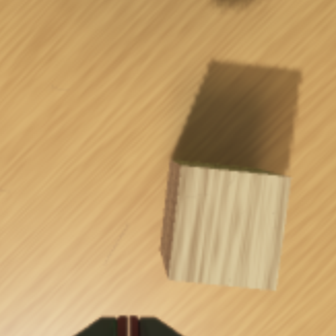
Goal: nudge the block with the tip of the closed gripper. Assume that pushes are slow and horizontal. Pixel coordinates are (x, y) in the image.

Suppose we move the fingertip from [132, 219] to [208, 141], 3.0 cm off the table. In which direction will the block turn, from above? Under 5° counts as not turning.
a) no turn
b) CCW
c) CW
c
